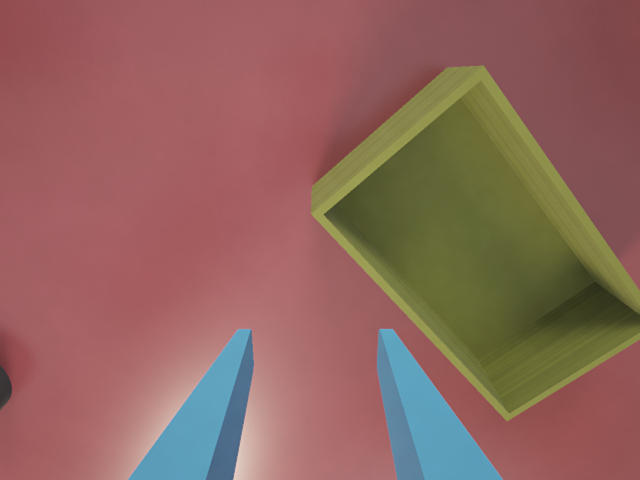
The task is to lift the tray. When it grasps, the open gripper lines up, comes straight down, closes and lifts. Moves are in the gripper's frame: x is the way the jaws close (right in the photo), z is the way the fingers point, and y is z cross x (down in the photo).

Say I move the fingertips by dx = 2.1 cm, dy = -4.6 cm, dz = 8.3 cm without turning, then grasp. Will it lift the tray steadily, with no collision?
Yes
